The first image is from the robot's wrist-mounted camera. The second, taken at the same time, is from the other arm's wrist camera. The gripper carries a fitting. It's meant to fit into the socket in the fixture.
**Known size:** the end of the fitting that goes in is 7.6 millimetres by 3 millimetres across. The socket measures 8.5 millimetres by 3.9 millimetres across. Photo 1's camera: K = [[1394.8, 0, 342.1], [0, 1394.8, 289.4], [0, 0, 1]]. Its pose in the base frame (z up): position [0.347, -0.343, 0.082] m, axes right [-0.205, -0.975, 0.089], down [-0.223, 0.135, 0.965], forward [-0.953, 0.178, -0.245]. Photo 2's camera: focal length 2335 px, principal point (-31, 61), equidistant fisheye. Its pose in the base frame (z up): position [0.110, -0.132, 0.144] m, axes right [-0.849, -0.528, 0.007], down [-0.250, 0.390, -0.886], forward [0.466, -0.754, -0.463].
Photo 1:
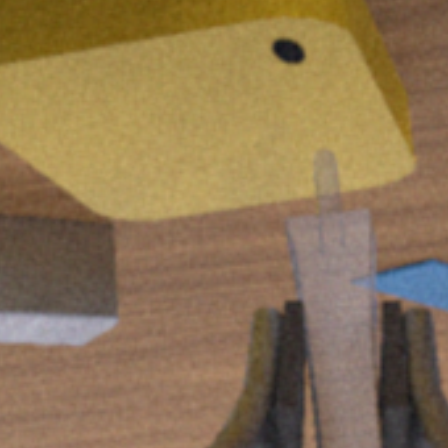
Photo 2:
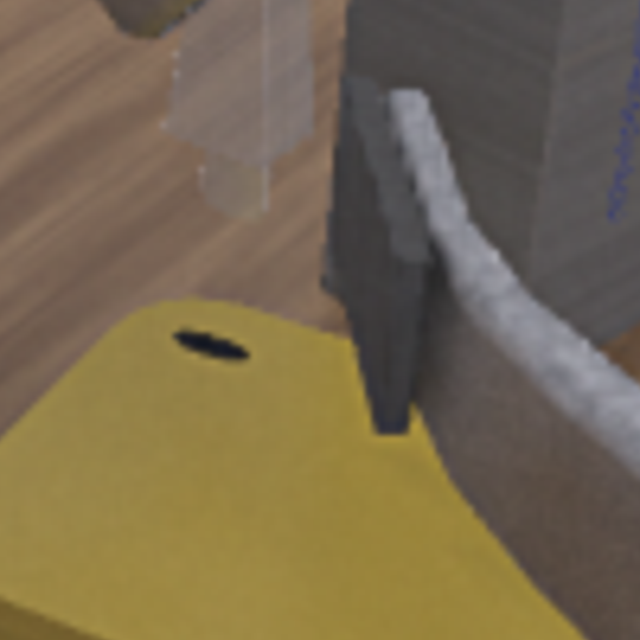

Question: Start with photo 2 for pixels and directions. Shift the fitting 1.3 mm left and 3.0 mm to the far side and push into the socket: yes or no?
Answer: No. That move goes the wrong way. Roll the fitting 7.0° counterclockwise, as seen from its rear end. Move the fitting 1.3 mm left and 3.0 mm to the near side. Then slide it straight in.
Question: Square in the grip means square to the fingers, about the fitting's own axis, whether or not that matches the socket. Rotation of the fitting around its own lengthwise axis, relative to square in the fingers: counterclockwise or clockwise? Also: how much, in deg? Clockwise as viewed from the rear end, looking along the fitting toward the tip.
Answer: 4.8° counterclockwise
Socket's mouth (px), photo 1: (288, 51)
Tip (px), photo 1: (324, 157)
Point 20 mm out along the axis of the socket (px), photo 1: (301, 205)
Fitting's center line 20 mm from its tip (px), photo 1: (339, 318)
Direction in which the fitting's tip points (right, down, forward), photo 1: [-0.09, -0.97, 0.25]
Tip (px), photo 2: (233, 209)
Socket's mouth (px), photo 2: (211, 346)
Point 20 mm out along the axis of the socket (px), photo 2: (223, 175)
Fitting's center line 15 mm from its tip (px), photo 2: (243, 75)
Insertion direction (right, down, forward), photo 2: [-0.01, 0.89, 0.46]
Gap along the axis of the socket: 14.5 mm
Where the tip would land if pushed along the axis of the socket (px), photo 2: (224, 330)
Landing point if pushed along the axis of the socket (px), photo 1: (314, 46)
